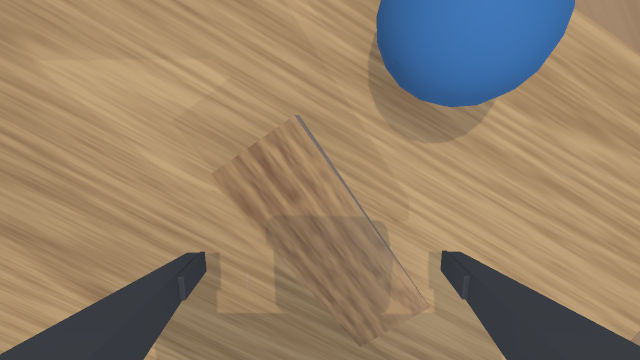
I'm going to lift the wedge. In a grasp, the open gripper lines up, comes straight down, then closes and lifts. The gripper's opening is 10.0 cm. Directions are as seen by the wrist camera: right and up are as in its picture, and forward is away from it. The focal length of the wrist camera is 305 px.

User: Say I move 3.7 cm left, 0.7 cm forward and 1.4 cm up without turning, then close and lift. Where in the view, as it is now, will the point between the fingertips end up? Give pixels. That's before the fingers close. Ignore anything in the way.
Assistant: (240, 225)

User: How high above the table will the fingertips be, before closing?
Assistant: 0.7 cm

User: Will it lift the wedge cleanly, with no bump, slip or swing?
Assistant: No
